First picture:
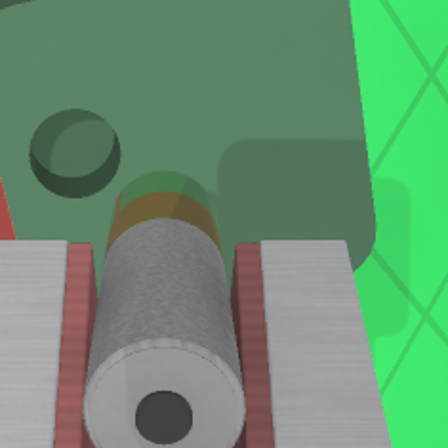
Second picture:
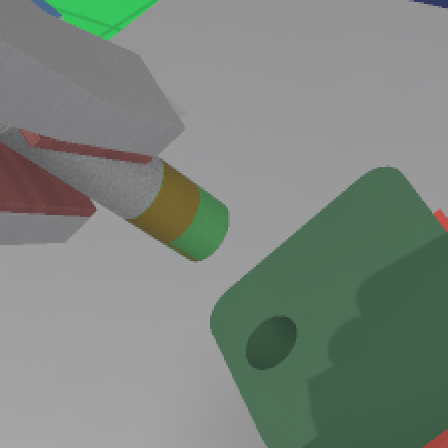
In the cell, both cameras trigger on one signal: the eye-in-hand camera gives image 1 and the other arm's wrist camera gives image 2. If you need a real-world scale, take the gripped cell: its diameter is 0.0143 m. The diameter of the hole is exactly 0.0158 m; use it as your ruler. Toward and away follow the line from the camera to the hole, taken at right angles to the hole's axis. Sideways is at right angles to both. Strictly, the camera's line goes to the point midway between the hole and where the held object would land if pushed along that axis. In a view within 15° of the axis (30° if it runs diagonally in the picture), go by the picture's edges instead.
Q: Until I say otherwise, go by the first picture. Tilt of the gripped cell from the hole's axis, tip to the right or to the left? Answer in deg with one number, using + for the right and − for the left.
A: +7
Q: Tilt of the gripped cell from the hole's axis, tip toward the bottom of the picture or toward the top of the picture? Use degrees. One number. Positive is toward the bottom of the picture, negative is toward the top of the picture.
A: -2
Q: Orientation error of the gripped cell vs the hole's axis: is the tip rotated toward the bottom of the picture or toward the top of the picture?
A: Up
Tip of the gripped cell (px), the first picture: (163,220)
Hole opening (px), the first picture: (75,154)
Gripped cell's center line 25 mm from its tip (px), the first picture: (163,296)
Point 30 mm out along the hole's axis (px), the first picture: (84,202)
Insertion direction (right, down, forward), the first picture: [-0.13, -0.31, 0.94]
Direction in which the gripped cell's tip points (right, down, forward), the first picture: [0.00, -0.36, 0.93]
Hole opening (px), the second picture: (270,342)
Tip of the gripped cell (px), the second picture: (206,232)
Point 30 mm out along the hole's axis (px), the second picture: (196,278)
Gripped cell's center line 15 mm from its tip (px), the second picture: (154,197)
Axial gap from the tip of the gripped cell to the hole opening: 39.4 mm
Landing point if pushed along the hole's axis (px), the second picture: (304,323)
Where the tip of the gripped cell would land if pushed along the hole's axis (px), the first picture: (134,154)
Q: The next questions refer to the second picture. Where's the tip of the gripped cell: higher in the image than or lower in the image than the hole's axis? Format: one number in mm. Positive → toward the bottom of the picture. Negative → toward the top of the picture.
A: -9.3
